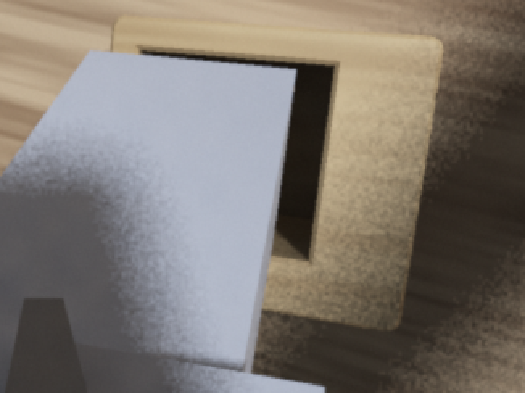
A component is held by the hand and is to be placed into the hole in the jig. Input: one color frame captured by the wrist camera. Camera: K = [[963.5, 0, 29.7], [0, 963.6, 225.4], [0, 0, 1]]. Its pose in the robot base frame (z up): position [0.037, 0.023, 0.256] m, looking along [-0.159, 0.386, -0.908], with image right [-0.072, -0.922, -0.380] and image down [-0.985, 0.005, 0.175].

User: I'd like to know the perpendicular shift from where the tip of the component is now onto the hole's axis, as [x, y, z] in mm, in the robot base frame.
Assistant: [-1.6, -6.2, 0.0]
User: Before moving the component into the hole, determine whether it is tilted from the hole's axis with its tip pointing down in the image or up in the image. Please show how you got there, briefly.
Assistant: Tip at x=183, y=152
50 mm back along its center line: x=134, y=281
If it were straight, that would be at x=110, y=185
The difference has a component of 97.5 px down in the image
At about 6.03 px/mm, that's 97.5 / 6.03 = 16.2 mm
Its rear end leans asin(16.2 / 50) = 19° that way, so its tip points up in the image
Final answer: up
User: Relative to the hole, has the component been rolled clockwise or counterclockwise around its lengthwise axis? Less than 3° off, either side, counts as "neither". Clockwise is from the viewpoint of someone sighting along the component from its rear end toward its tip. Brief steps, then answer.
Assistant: Across its tip, its midline runs from x=88, y=141 to x=283, y=164
Matched to the hole, that would run from x=88, y=143 to x=283, y=161
So it's rolled about 2° clockwise
Final answer: neither
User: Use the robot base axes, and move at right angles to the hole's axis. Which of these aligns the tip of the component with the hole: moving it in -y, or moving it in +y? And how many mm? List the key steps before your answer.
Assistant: Move right ≈ 6.3 mm, along [-0.08, -1.00, 0.00]
Move down in the image ≈ 1.1 mm, along [-1.00, 0.08, 0.00]
y: 6.3 × -1.0 + 1.1 × 0.08 = -6.2 mm
Final answer: -y, 6.2 mm
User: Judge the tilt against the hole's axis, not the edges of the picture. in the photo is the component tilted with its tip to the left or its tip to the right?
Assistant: left
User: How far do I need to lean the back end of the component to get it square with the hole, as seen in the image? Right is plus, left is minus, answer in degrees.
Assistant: -4°
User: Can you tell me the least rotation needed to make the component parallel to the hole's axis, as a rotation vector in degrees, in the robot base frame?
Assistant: [-3, 19, 0]
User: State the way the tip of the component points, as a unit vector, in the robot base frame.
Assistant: [0.33, 0.05, -0.94]
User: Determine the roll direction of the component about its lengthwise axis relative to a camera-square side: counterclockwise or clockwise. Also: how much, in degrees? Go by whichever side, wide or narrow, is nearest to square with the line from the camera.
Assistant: counterclockwise, 15°
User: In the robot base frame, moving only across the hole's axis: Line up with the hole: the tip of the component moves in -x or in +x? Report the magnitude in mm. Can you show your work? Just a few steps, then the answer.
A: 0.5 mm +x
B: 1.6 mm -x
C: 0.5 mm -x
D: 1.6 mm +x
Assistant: Move right ≈ 6.3 mm, along [-0.08, -1.00, 0.00]
Move down in the image ≈ 1.1 mm, along [-1.00, 0.08, 0.00]
x: 6.3 × -0.08 + 1.1 × -1.0 = -1.6 mm
Final answer: B
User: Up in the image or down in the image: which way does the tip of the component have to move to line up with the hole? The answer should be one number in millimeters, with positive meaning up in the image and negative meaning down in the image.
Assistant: -1.1
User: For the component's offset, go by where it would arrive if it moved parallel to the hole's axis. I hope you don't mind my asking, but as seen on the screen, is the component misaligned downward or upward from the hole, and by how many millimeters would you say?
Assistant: Upward, 1.1 mm
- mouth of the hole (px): x=222, y=154
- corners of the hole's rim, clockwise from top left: x=138, y=49, x=334, y=65, x=308, y=262, x=121, y=233
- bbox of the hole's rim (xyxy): [121, 49, 334, 262]
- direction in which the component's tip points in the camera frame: [0.29, -0.49, 0.82]
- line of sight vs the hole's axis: 13°
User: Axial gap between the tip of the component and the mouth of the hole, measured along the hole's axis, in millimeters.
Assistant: Can't tell exactly from nearly end-on: probably 5 to 27 mm. A look from the side would settle it.
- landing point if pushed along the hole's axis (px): x=192, y=148
